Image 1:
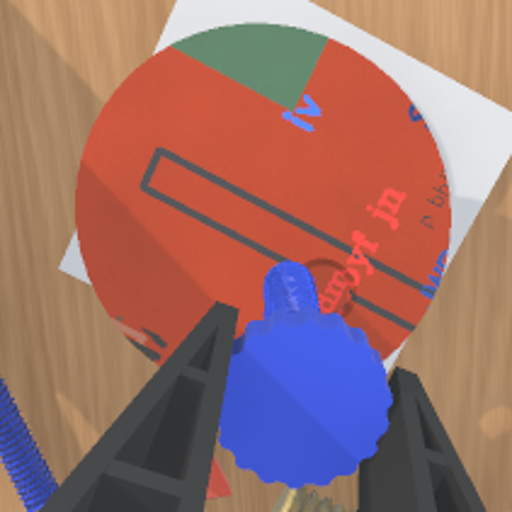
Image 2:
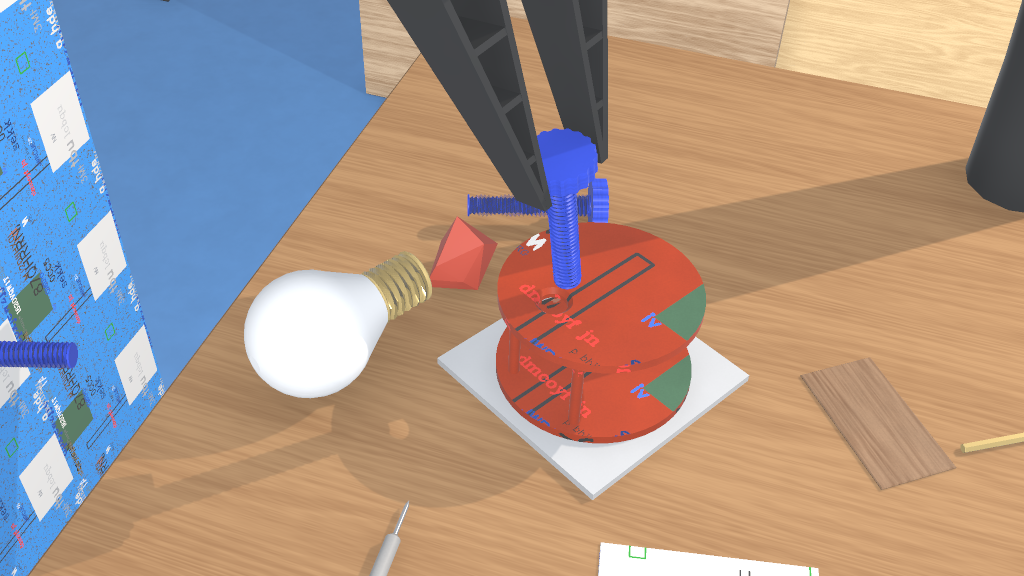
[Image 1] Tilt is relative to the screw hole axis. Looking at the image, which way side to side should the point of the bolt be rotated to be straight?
Right

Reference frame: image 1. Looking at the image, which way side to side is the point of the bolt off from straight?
Left

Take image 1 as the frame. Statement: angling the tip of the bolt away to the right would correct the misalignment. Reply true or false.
true

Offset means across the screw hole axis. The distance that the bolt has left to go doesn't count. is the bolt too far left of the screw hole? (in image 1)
yes

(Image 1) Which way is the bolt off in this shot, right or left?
It's off to the left.

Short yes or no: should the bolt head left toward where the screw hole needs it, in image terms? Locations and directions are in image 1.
No

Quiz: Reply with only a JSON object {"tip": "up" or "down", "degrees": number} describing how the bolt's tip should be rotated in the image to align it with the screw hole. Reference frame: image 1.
{"tip": "down", "degrees": 4}

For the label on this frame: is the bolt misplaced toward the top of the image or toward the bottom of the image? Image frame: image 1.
Top

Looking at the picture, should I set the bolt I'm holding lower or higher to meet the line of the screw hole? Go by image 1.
lower
